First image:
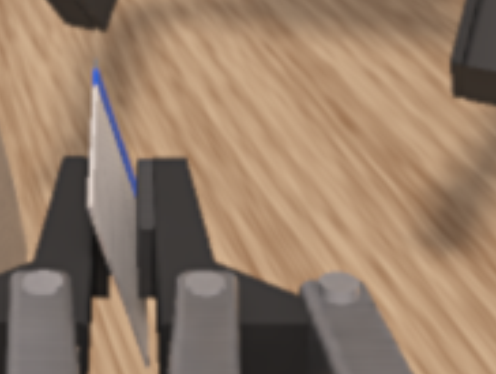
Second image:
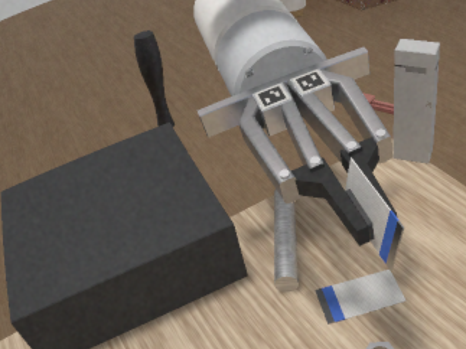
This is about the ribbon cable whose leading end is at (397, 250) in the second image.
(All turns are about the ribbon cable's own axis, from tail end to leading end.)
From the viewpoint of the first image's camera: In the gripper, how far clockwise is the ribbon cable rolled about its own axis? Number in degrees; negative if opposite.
-17
